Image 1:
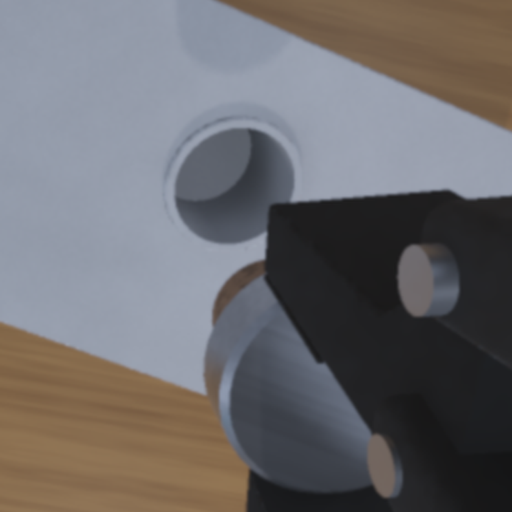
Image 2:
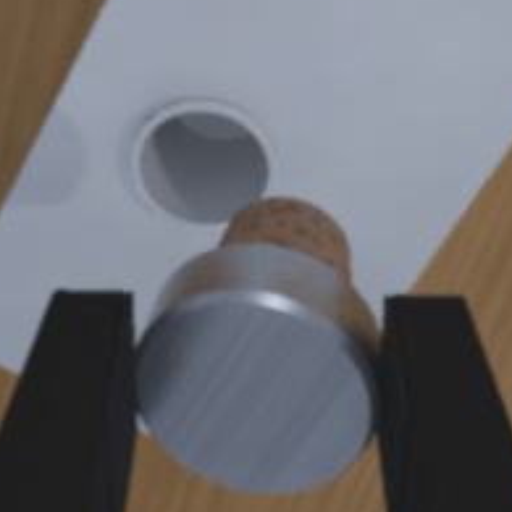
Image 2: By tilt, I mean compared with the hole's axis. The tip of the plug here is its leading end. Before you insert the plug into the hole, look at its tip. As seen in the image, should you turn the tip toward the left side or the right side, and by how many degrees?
The left side, 5 degrees
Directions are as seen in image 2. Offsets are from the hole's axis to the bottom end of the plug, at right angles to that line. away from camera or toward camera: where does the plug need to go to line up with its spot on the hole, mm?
away from camera, 3 mm
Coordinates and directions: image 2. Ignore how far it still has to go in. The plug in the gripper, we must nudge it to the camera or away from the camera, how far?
Away from the camera, 3 mm.
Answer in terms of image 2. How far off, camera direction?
3 mm too close to the camera.
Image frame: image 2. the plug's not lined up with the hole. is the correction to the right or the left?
to the left
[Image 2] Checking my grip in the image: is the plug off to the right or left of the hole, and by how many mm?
Right, 15 mm
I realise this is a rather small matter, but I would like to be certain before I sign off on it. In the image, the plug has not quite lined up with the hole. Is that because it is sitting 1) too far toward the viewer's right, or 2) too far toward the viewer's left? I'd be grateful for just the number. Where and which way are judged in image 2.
1
